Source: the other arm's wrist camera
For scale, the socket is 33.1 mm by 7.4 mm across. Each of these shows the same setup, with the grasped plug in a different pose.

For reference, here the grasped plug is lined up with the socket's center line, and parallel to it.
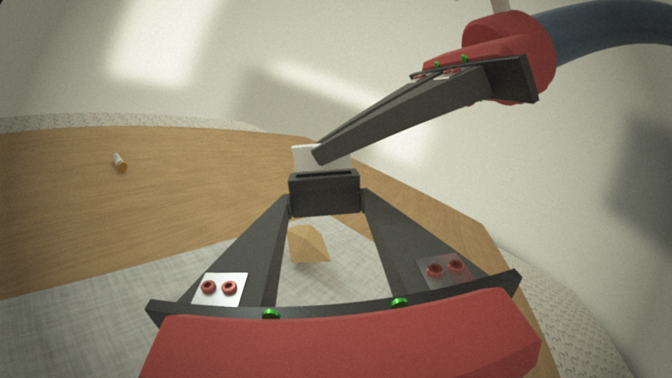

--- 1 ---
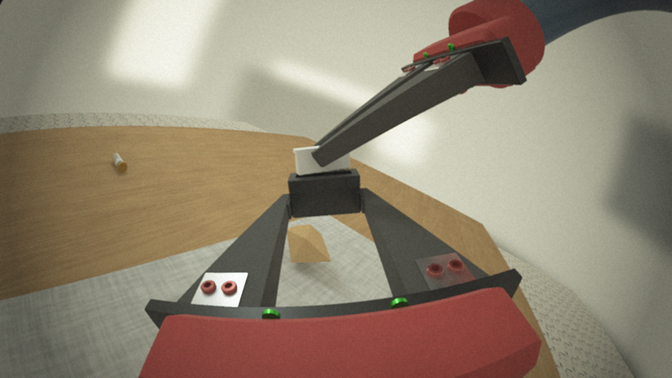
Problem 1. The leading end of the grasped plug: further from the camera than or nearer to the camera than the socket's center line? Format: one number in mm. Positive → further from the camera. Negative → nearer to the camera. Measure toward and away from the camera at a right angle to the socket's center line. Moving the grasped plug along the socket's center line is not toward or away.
3
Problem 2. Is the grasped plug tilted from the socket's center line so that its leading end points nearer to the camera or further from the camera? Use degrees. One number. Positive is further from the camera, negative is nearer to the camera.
-4
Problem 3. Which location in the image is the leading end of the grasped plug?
(323, 170)
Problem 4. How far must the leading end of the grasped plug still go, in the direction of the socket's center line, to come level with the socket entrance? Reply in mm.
1 mm

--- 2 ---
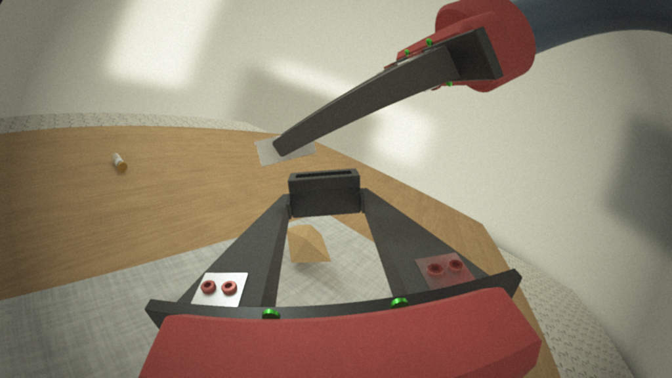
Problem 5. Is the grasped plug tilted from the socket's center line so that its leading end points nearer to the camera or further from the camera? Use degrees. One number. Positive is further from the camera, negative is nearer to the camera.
-7
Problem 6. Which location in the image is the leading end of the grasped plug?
(288, 159)
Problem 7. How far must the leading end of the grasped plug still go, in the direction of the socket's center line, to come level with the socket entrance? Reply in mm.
11 mm

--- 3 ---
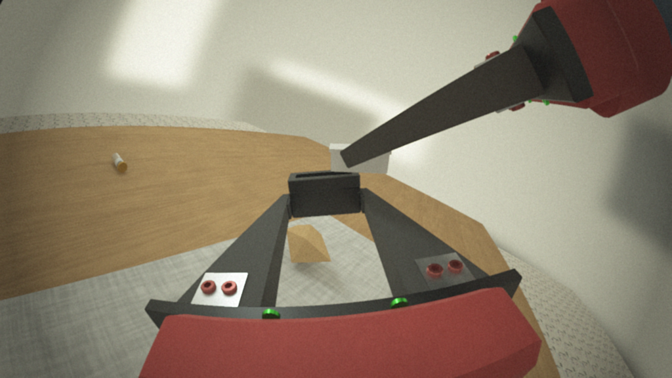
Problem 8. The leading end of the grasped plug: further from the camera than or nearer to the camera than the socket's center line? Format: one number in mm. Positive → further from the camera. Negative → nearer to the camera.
-2
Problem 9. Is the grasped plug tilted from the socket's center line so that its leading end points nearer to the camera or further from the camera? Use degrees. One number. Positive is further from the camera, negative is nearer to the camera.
14
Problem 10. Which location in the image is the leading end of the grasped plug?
(359, 169)
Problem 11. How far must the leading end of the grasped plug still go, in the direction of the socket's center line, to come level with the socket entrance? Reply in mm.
2 mm

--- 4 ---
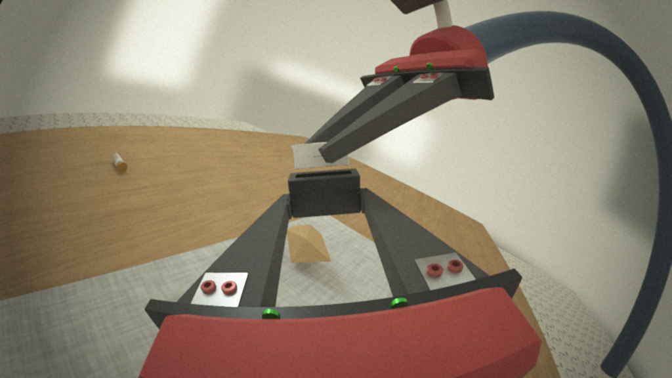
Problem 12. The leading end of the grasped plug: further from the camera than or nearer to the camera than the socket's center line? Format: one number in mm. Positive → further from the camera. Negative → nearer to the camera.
6
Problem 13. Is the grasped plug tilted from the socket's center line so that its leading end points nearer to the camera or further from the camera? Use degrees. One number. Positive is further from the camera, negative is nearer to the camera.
-10
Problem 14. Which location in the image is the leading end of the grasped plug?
(321, 166)
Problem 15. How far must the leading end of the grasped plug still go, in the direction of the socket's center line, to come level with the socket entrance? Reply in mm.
3 mm

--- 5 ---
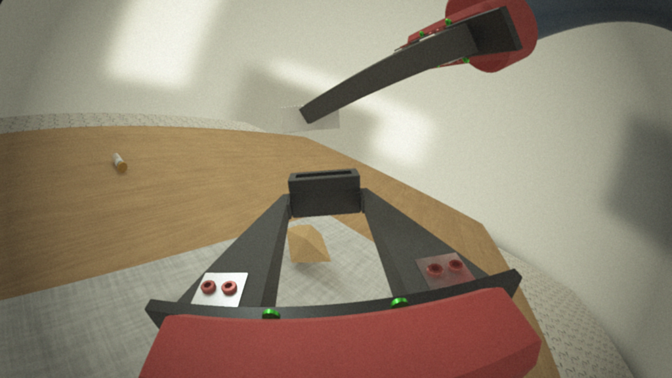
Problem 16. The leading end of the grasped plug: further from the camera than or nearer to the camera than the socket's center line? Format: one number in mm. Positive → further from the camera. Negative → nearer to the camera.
3
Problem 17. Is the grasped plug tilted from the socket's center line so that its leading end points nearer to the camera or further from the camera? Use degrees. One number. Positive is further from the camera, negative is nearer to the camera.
0
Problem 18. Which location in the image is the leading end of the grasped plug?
(311, 129)
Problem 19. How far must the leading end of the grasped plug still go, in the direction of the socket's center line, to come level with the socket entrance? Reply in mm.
26 mm

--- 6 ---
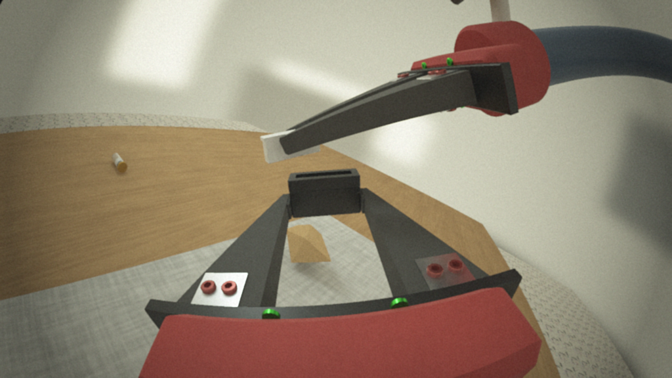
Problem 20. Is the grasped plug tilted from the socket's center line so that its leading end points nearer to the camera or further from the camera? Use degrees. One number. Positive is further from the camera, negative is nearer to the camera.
4
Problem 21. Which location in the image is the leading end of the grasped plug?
(293, 156)
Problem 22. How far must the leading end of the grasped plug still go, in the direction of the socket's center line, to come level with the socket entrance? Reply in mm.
12 mm

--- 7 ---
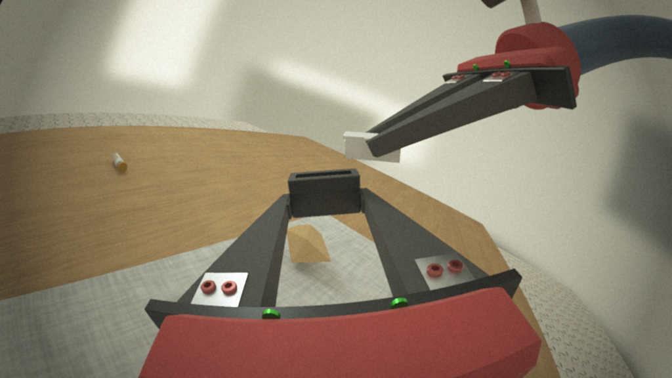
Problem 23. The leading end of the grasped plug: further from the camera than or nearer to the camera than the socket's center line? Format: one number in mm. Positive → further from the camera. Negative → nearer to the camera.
4
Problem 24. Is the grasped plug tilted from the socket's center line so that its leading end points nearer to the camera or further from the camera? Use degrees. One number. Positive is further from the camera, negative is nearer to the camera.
13
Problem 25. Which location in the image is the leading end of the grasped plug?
(372, 158)
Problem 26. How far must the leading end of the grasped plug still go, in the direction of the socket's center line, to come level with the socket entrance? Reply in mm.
7 mm
